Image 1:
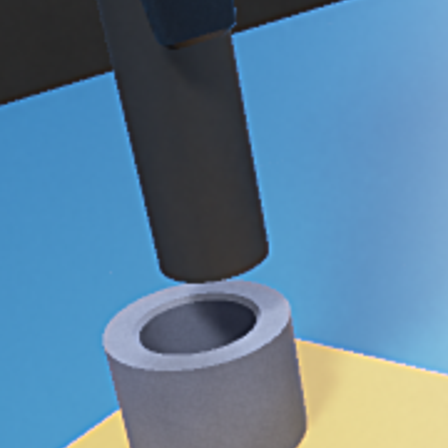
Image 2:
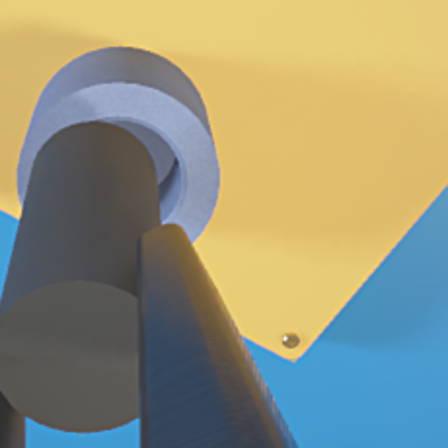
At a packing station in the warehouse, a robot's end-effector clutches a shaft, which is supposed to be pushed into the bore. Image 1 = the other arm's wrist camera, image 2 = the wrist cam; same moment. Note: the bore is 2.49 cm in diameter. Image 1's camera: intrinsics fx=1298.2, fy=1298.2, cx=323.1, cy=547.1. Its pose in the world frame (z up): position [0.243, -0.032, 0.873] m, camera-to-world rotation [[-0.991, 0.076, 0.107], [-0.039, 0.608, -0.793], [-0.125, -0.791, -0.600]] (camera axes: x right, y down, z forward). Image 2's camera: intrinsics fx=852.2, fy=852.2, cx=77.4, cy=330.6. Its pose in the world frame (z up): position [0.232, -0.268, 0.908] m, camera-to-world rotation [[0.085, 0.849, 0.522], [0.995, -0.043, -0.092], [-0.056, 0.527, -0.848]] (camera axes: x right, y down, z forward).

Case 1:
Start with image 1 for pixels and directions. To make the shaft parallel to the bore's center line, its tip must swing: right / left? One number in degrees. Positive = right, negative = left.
-1
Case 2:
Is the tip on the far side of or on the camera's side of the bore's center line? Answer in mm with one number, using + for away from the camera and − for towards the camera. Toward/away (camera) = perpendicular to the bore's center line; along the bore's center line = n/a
2.6
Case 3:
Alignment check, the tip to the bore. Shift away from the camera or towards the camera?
towards
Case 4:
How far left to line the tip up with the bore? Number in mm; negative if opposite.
6.2
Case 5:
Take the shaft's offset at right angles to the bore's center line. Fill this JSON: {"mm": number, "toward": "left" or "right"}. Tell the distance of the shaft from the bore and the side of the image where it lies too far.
{"mm": 6.2, "toward": "right"}
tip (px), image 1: (214, 257)
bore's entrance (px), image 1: (196, 322)
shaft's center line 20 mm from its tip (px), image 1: (195, 163)
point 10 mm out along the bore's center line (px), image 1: (187, 278)
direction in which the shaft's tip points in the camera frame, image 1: [0.14, 0.78, 0.61]
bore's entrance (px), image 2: (117, 184)
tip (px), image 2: (93, 182)
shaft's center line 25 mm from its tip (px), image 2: (89, 246)
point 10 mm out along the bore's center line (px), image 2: (116, 205)
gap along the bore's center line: 12.3 mm
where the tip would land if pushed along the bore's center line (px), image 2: (96, 158)
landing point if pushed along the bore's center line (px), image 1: (224, 311)
